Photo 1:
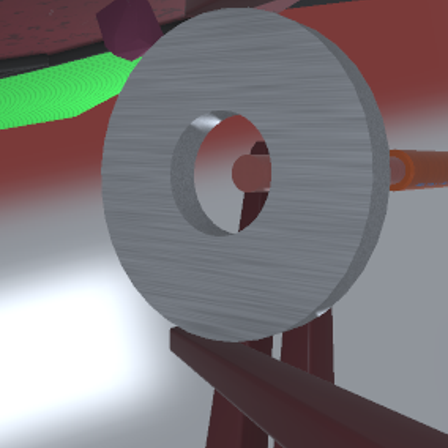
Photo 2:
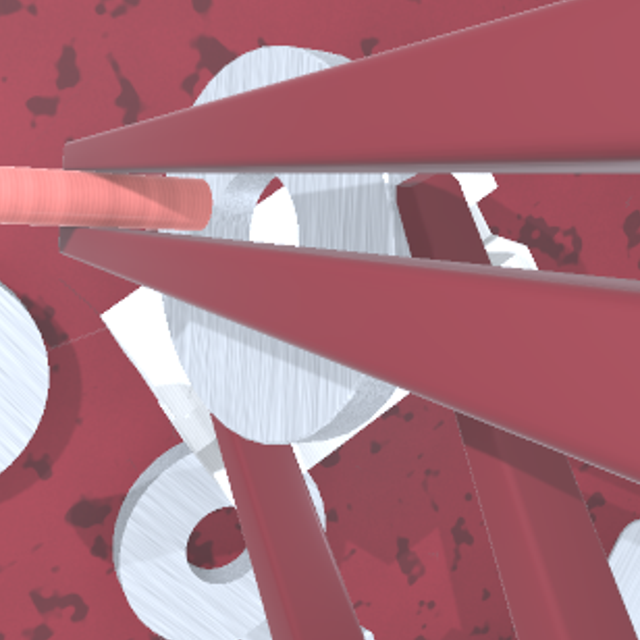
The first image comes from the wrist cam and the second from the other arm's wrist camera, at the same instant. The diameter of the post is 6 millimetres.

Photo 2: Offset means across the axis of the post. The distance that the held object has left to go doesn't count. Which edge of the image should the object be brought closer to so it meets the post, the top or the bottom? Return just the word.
top
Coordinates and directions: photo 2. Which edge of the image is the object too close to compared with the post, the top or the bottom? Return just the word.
bottom
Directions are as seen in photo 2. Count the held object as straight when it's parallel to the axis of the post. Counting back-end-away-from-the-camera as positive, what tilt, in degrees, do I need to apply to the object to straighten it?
-2 degrees
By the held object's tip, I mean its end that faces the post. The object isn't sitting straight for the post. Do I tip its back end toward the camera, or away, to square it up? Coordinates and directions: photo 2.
Toward
